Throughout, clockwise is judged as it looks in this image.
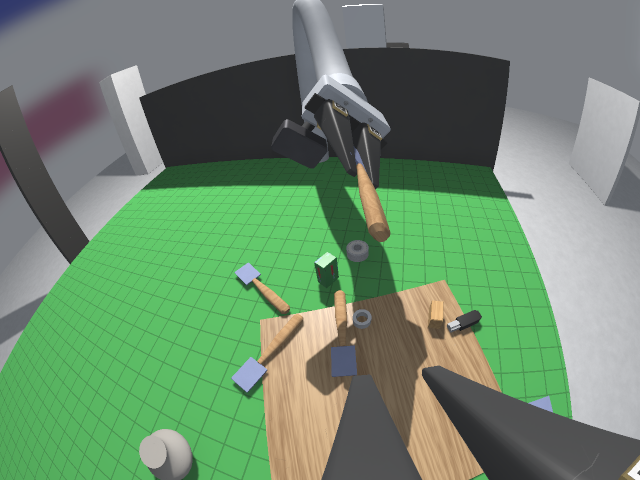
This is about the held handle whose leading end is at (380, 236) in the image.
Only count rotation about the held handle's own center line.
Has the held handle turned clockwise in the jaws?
Yes
